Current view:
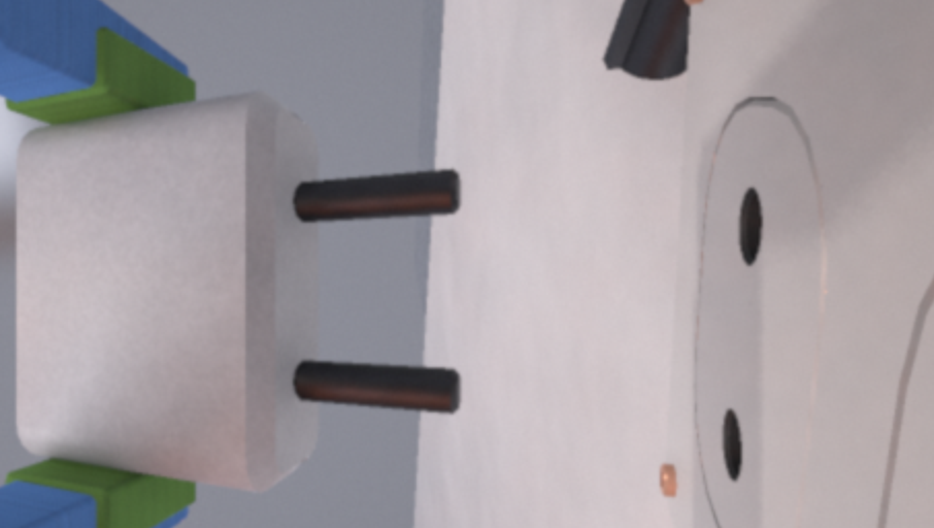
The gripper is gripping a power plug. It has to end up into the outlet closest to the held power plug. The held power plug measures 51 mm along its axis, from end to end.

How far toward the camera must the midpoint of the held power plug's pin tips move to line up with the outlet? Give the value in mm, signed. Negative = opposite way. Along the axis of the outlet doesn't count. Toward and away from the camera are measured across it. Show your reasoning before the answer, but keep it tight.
Leading end at (458, 291), outlet at (740, 340)
Gap along the axis ≈ 21.4 mm
Pushed straight in, it lands at (750, 291)
Its miss has a component of 10.9 px toward the camera
Scale that way ≈ 3.68 px/mm
Offset = 10.9 / 3.68 = 3.0 mm
Answer: -3.0
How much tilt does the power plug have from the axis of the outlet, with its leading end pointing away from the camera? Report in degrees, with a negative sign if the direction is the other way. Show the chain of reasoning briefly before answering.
If it were straight, the power plug would be seen about 96° from end-on
It's seen about 96° from end-on
Its rear end leans 96 - 96 = 0°
Answer: 0
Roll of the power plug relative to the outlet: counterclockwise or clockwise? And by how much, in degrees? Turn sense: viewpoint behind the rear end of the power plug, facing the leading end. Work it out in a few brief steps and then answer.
Across its leading end, its midline runs from (458, 169) to (458, 413)
Matched to the outlet, that would run from (454, 167) to (462, 403)
So it's rolled about 16° counterclockwise
Answer: Counterclockwise, 16°
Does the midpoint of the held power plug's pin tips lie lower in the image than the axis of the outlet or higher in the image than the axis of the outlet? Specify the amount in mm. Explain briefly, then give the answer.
Leading end at (458, 291), outlet at (740, 340)
Gap along the axis ≈ 21.4 mm
Pushed straight in, it lands at (750, 291)
Its miss has a component of 49.3 px up in the image
Scale that way ≈ 12.45 px/mm
Offset = 49.3 / 12.45 = 4.0 mm
Answer: Higher, 4.0 mm
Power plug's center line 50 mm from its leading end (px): (58, 291)
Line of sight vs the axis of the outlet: 77°
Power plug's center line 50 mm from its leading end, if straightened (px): (58, 291)
